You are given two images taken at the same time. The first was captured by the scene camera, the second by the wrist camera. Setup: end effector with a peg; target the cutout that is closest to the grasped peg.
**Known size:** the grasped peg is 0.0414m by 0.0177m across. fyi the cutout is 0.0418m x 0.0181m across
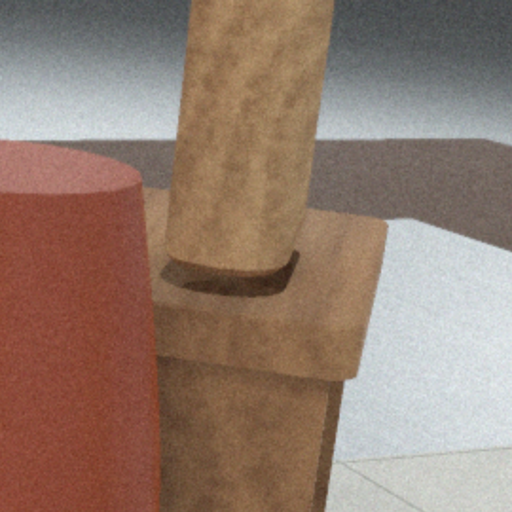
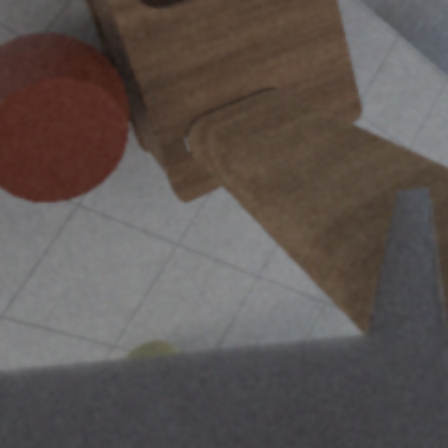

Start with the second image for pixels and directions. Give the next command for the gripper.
It's lined up and straight, so guide it straight in.
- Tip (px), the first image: (235, 246)
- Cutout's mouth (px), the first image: (233, 263)
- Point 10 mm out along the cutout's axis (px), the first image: (241, 197)
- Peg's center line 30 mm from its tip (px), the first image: (260, 41)
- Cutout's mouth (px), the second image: (239, 122)
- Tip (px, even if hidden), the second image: (242, 124)
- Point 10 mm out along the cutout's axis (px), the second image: (249, 129)
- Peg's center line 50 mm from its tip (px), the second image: (303, 165)
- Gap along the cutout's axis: 2.7 mm
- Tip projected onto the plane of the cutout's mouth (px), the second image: (239, 122)
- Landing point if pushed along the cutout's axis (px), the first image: (232, 263)
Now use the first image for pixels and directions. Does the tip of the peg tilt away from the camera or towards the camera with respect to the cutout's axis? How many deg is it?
0 degrees
